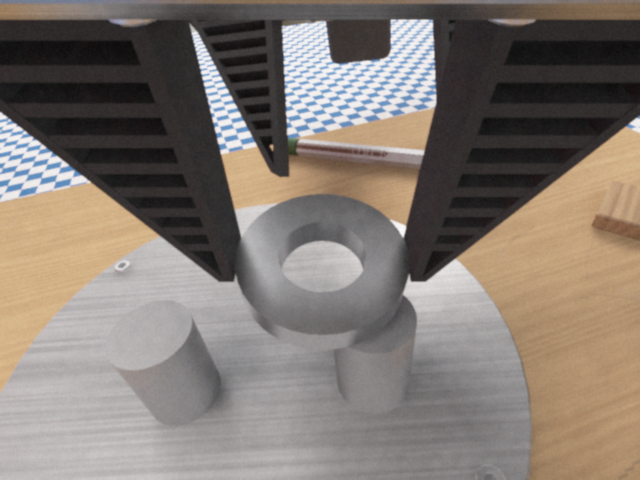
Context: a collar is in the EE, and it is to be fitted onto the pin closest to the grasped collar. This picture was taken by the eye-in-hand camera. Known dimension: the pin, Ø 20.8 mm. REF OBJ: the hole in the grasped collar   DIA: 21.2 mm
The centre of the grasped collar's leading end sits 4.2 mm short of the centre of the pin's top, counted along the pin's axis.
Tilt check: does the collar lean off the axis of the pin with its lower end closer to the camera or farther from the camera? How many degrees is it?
10° farther
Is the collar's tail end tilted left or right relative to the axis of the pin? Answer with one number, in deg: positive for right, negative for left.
5
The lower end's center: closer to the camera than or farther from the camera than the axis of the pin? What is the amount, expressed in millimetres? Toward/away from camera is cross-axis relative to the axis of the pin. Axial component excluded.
11.4 mm farther
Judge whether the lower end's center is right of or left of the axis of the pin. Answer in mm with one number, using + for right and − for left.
-11.9
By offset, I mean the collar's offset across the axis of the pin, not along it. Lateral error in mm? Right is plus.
-11.9 mm
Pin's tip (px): (373, 316)
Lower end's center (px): (322, 273)
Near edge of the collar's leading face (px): (322, 350)
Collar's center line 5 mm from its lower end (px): (322, 261)
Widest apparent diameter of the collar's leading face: 164 px
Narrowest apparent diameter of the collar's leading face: 136 px
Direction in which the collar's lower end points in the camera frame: [0.00, 0.62, 0.78]
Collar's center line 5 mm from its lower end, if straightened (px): (320, 258)
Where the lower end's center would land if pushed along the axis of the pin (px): (323, 284)
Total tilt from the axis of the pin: 11°
